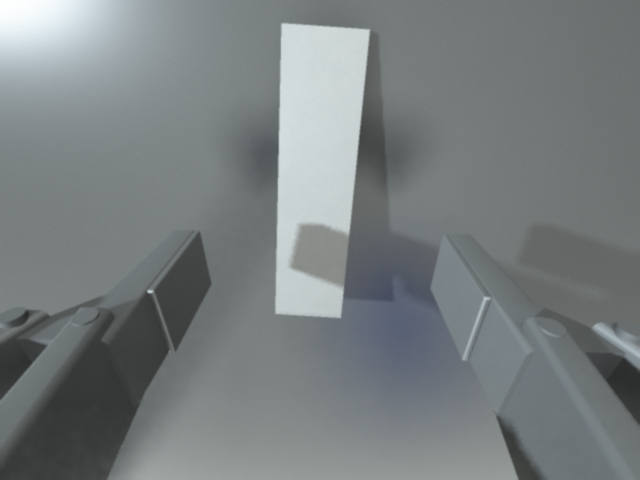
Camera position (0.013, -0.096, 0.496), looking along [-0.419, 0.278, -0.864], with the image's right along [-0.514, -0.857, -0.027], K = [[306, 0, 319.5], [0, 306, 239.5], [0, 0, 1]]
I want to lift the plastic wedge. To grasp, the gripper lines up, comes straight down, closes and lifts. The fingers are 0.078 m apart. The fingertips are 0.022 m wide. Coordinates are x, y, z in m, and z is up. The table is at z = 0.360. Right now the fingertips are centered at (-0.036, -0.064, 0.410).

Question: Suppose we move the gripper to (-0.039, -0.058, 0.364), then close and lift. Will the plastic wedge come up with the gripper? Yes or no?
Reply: Yes

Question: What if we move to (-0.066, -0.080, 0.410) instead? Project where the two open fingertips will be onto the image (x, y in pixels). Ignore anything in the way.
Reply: (292, 298) and (507, 302)

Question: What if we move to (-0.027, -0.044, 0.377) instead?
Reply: (184, 221) and (361, 224)

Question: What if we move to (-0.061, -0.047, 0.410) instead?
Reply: (216, 321) and (417, 326)

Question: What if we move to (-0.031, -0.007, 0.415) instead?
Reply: (76, 320) and (286, 325)
